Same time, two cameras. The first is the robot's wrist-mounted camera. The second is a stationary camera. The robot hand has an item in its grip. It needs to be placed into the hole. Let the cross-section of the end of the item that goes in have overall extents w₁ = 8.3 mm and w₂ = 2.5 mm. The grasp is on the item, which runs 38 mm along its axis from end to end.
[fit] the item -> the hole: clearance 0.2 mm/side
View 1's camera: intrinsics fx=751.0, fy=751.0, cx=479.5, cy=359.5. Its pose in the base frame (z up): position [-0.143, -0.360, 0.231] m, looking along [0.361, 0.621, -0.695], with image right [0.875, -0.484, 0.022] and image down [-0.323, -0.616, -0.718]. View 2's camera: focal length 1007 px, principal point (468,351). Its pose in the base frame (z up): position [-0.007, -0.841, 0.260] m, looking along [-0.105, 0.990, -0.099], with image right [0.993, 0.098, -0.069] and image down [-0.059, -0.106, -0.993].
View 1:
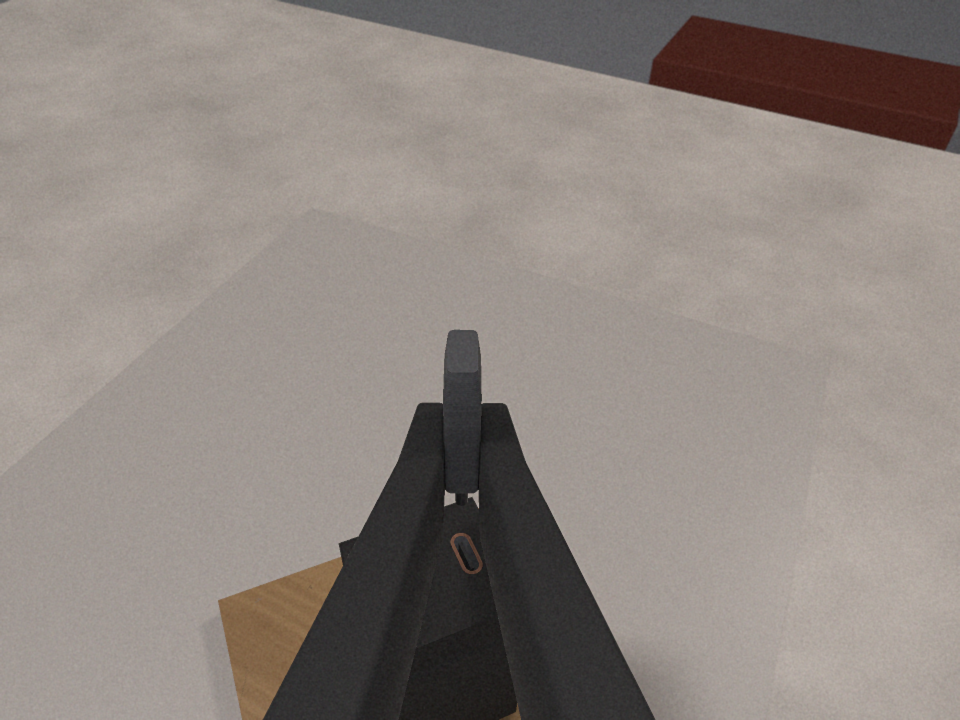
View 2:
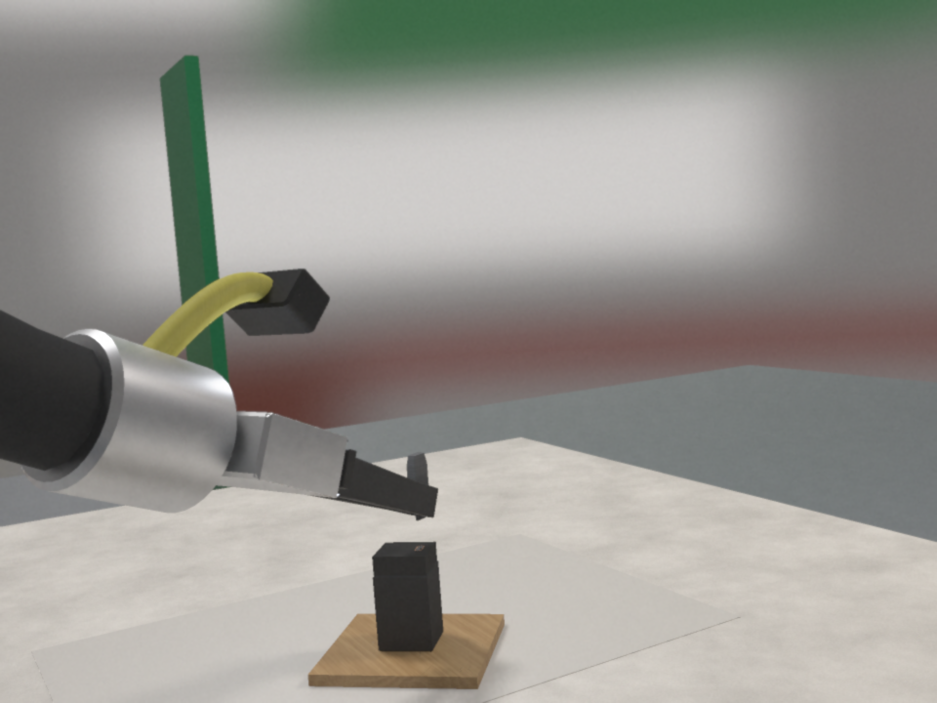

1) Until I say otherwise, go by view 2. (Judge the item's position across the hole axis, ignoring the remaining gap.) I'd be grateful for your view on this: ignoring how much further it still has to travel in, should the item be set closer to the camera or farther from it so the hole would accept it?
closer
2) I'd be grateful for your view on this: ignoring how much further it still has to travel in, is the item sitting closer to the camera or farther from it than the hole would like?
farther
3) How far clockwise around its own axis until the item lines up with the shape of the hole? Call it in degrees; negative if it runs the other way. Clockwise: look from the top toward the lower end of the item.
-23
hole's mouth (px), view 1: (466,553)
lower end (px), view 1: (461,489)
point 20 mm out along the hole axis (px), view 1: (467,496)
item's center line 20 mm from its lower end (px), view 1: (462,422)
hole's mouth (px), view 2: (419,548)
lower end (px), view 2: (420,519)
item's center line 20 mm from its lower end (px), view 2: (418,484)
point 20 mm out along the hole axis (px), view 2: (416,514)
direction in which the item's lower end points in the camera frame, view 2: [0.07, 0.99, 0.10]
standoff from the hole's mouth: 16 mm
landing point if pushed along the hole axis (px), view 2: (423,545)
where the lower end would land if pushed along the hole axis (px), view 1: (461,533)
